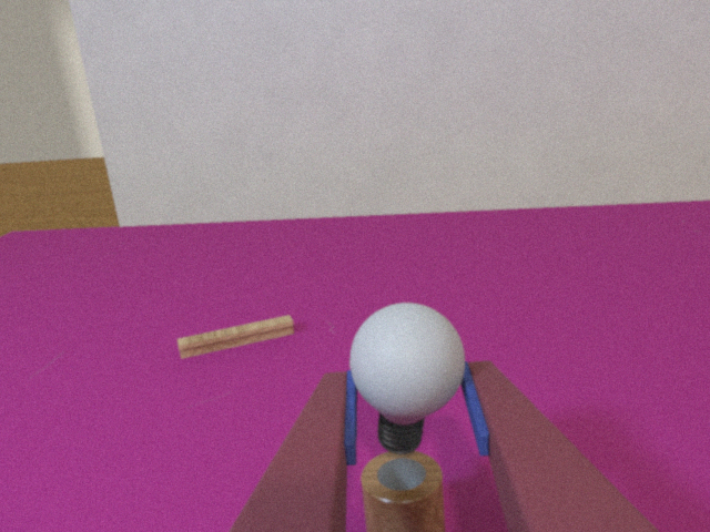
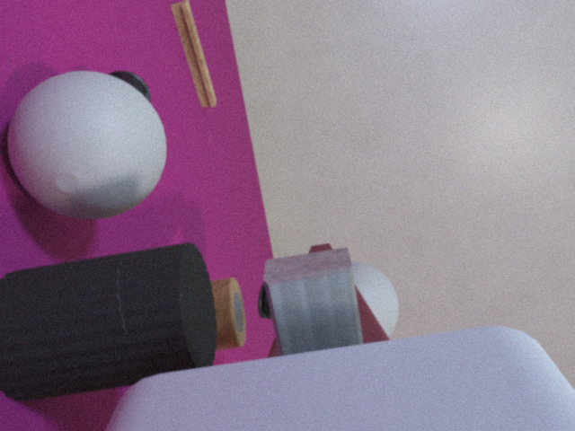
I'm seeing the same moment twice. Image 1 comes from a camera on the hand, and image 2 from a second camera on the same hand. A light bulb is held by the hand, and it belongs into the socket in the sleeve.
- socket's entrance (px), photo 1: (401, 473)
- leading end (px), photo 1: (399, 437)
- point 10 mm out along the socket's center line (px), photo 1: (398, 441)
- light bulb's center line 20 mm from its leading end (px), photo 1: (404, 383)
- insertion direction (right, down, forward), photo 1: [0.08, 0.94, 0.34]
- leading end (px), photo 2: (263, 299)
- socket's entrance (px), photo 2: (238, 311)
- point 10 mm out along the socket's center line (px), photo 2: (271, 306)
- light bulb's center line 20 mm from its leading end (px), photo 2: (326, 305)
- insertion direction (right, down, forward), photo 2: [-0.99, 0.16, 0.06]
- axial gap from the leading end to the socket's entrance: 7.3 mm
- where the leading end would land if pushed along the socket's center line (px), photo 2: (240, 303)
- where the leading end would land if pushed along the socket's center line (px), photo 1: (401, 460)
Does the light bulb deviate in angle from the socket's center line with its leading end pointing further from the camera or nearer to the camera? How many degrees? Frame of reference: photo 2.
further, 10 degrees
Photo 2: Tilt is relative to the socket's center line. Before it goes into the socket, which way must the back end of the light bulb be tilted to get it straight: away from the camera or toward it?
The back end must be tilted 10° away from the camera.
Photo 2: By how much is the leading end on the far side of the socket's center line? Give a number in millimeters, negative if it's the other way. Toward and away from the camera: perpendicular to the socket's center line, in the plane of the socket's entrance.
4.9
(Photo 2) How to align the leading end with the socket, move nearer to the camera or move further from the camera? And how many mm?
nearer, 4.9 mm
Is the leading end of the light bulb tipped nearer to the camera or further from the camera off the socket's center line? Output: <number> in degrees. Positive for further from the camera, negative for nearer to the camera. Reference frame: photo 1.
15
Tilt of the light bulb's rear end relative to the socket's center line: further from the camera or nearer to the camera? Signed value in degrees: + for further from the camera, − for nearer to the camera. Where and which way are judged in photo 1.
-15
